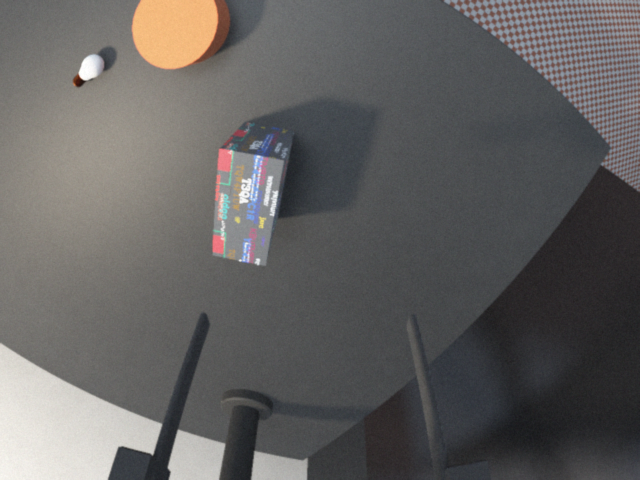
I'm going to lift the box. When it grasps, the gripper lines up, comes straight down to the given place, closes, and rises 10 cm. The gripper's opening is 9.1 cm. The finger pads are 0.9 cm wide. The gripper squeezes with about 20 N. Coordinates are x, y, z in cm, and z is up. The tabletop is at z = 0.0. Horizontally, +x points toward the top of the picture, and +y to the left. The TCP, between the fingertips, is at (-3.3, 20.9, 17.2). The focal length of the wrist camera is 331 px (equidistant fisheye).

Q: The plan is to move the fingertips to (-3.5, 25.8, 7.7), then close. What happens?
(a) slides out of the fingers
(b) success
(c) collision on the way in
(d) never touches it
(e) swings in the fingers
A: d
